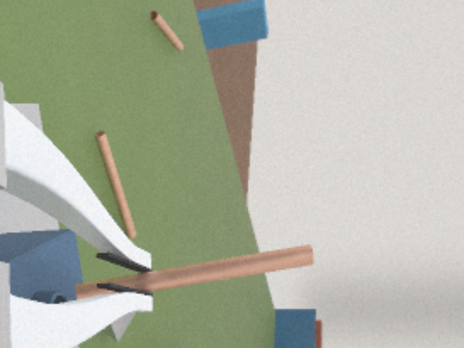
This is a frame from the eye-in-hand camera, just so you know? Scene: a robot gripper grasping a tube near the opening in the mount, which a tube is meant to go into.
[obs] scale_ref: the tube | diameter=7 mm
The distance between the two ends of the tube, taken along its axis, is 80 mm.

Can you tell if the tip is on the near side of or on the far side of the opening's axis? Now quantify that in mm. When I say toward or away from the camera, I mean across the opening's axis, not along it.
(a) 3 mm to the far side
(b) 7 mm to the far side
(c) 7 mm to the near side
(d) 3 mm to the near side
a
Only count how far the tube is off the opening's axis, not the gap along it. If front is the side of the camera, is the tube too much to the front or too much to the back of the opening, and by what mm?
Too much to the back, 3 mm.
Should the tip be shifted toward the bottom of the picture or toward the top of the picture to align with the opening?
down
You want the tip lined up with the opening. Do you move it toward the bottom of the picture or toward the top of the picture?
down
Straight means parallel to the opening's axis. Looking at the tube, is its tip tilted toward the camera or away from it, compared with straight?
toward
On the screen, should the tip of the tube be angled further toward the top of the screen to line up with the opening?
Yes
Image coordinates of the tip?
(78, 293)
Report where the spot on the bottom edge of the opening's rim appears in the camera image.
(60, 325)
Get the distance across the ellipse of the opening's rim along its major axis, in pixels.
30 px
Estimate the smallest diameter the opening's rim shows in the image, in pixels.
14 px
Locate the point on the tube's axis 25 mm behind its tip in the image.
(147, 282)
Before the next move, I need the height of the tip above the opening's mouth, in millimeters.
6 mm
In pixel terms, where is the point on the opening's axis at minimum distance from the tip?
(74, 310)
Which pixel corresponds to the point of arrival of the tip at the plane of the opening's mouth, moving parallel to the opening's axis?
(63, 293)
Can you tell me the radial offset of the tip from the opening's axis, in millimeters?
6 mm
